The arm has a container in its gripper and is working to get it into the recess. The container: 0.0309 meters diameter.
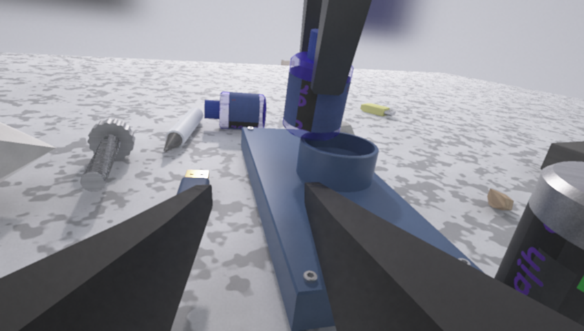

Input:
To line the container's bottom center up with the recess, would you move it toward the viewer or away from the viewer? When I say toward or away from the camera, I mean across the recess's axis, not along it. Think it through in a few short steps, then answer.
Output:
Bottom at (310, 129), recess at (339, 142)
Gap along the axis ≈ 2.1 mm
Pushed straight in, it lands at (310, 133)
Its miss has a component of 5.1 px away from the viewer
Scale that way ≈ 0.57 px/mm
Offset = 5.1 / 0.57 = 8.9 mm
Answer: toward
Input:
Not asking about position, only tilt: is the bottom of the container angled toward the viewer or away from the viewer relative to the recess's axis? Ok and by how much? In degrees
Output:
away, 8°
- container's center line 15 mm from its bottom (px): (315, 102)
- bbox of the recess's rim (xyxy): [304, 131, 375, 155]
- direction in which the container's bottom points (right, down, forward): [-0.13, 0.85, 0.51]
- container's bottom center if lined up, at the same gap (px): (339, 138)
